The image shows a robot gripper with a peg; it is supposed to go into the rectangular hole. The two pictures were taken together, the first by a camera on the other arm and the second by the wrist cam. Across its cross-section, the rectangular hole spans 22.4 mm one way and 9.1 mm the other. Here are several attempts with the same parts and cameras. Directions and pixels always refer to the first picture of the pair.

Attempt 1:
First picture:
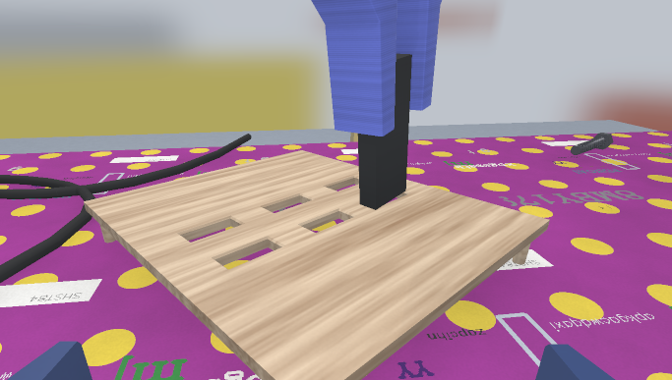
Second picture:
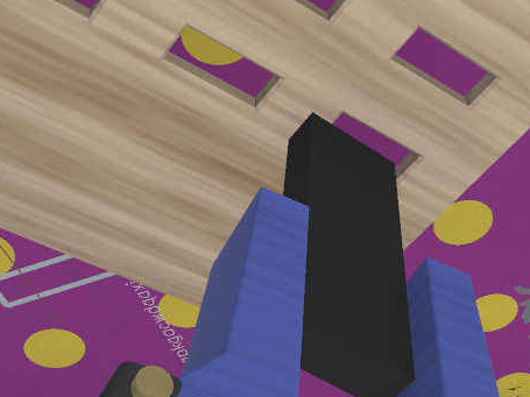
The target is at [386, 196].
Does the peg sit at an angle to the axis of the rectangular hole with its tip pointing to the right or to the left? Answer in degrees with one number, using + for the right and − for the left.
+4
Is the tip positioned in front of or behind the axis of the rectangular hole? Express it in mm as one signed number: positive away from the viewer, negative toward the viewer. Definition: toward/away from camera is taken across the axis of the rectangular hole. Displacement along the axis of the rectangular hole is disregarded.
-6.5
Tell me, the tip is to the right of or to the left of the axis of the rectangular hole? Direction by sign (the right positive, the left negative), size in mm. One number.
-1.6
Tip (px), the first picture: [383, 197]

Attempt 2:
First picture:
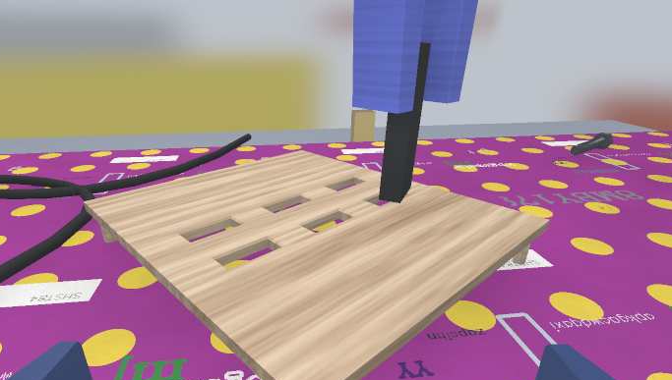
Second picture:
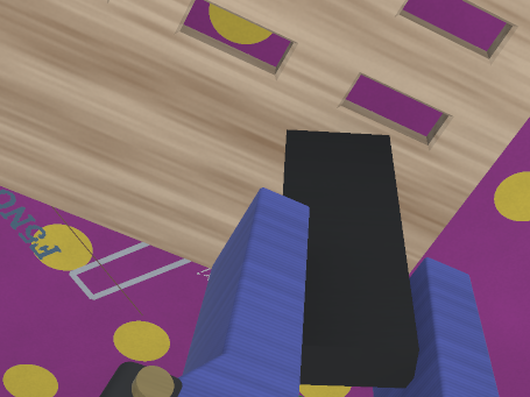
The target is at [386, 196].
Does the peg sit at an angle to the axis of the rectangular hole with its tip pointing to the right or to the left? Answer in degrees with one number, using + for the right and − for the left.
-1
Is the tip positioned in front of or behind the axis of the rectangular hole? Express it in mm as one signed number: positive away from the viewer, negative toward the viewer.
-13.5
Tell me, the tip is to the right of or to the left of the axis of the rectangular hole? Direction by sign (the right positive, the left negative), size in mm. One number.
+3.6
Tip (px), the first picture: [395, 193]

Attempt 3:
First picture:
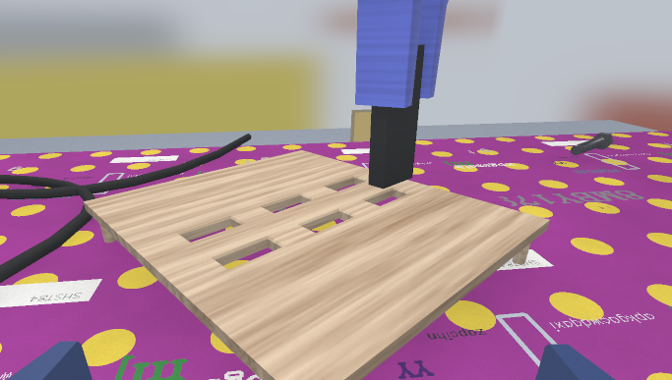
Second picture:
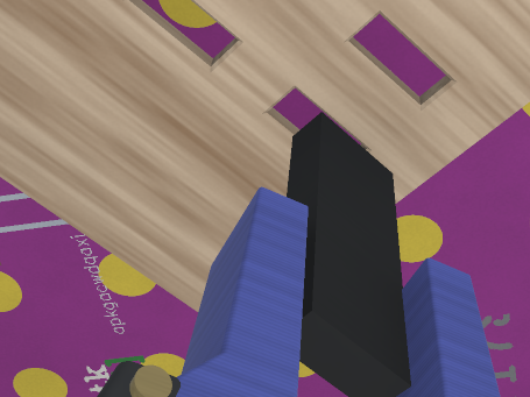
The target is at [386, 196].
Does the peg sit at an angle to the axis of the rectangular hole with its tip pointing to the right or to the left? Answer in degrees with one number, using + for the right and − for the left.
+2
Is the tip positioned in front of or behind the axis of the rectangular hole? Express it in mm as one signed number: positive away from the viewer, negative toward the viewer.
+6.1
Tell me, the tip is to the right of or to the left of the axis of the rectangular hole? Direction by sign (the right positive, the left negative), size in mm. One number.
+1.1
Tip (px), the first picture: [390, 181]

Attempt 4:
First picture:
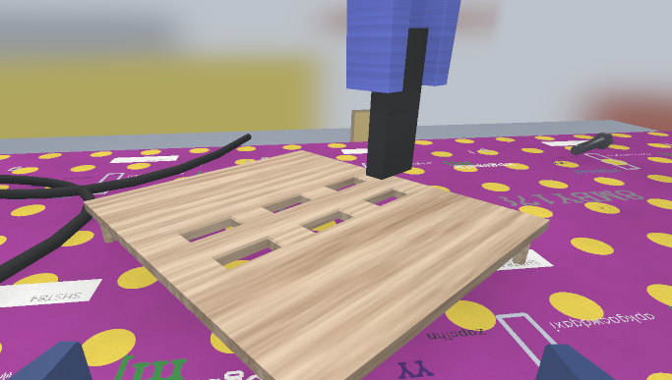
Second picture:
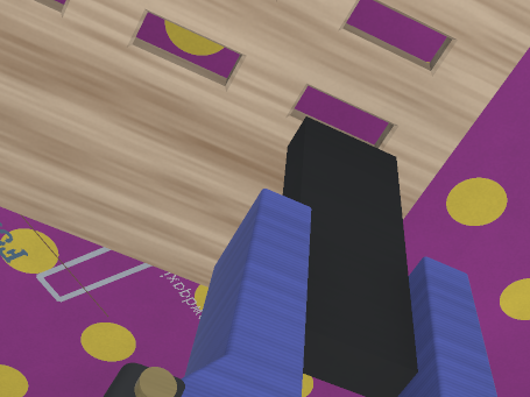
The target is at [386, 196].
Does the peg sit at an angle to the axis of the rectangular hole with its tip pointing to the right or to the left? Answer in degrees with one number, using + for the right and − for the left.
0
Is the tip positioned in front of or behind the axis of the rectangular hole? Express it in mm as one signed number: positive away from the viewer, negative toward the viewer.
0.0
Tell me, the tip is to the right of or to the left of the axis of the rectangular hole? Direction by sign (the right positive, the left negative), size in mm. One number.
0.0
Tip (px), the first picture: [389, 172]

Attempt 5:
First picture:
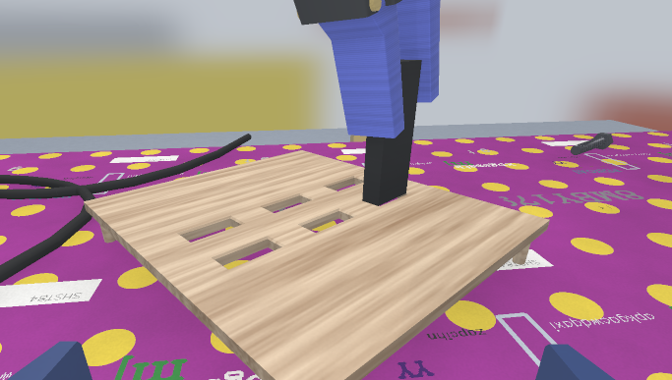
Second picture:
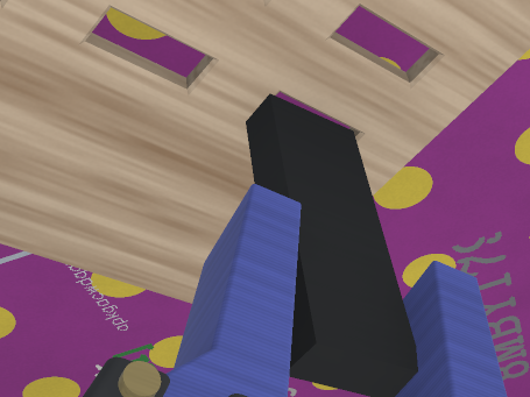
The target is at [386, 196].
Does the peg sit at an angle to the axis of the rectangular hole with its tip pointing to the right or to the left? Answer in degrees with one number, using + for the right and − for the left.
0
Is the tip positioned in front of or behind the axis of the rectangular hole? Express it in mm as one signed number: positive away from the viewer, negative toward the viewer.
-1.7
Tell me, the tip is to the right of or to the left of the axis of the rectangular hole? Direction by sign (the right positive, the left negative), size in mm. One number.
-1.0
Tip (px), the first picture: [384, 197]

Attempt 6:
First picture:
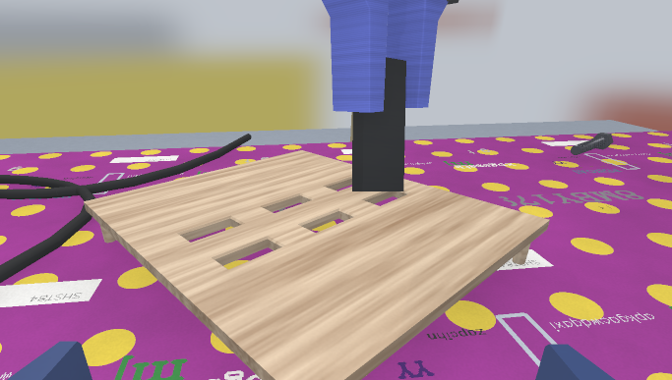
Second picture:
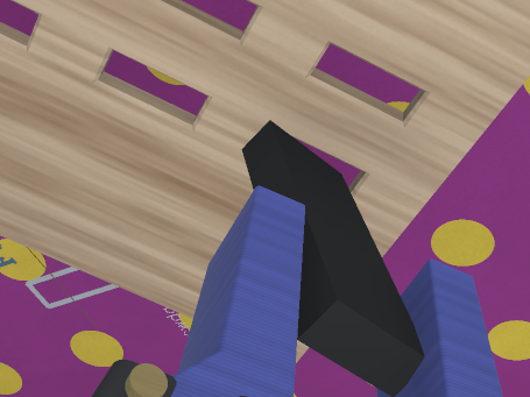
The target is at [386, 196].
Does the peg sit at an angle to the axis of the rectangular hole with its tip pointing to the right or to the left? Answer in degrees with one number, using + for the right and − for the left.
+4
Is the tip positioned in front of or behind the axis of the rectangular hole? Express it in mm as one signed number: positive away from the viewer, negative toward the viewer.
-3.1
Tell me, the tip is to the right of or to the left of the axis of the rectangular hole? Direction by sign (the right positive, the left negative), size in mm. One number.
-4.2
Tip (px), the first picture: [378, 191]
